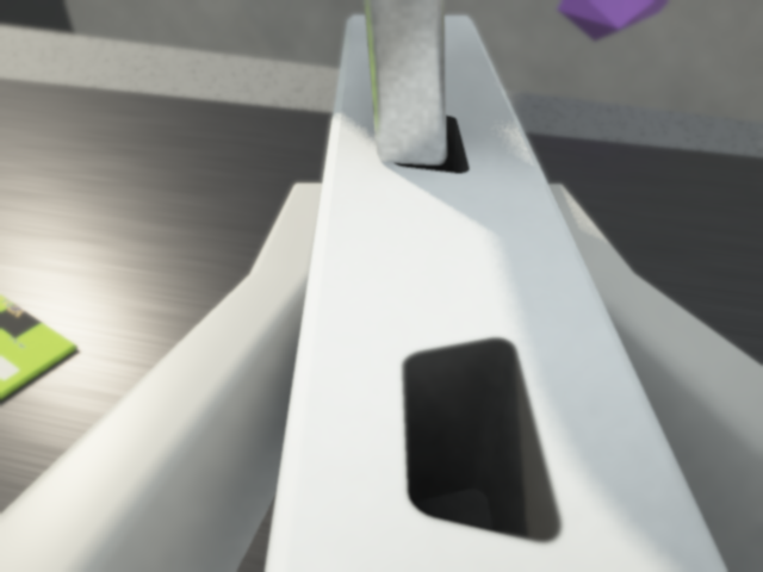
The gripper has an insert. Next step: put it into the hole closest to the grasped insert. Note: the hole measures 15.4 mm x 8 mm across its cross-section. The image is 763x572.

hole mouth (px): [427, 141]
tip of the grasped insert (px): [408, 138]
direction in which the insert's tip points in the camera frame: [0.07, 0.79, 0.61]
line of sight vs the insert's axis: 66°
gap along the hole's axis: 0.4 mm
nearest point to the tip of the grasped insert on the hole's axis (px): [427, 138]
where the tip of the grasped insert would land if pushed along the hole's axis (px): [408, 141]
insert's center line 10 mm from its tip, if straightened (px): [412, 44]
